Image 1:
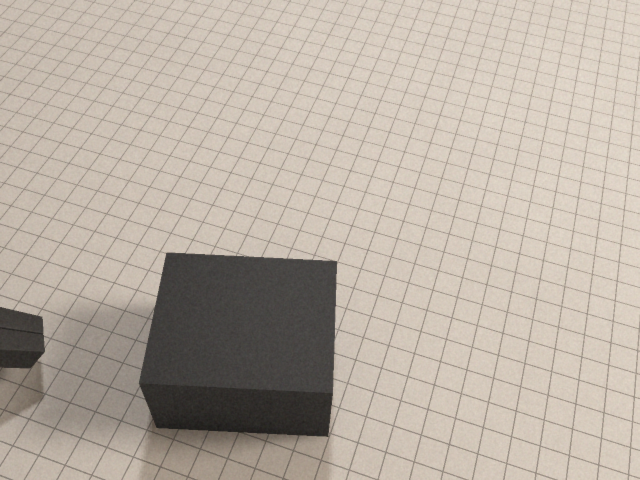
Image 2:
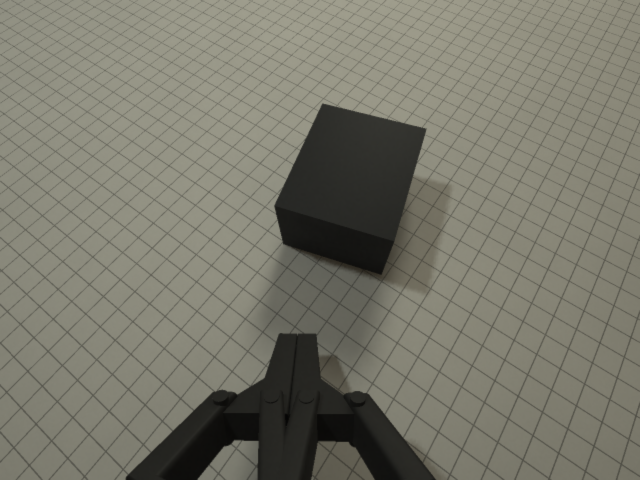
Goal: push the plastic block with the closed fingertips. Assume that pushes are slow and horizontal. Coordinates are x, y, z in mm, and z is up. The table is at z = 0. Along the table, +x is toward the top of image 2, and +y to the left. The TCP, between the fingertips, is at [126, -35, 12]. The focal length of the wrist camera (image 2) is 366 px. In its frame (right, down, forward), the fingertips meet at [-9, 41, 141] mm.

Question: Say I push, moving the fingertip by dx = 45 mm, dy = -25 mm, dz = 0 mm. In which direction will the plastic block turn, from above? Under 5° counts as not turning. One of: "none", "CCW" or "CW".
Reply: CCW

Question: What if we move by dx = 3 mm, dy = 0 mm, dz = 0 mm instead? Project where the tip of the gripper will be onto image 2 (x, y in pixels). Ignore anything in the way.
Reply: [298, 338]
